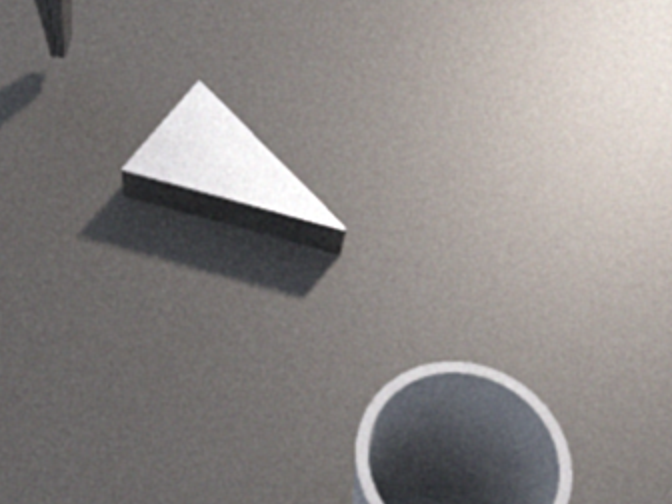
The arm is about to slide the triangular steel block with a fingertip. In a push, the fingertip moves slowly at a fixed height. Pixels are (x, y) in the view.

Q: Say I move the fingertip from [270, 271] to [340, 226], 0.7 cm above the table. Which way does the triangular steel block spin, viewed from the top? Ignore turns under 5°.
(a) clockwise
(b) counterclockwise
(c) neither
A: b
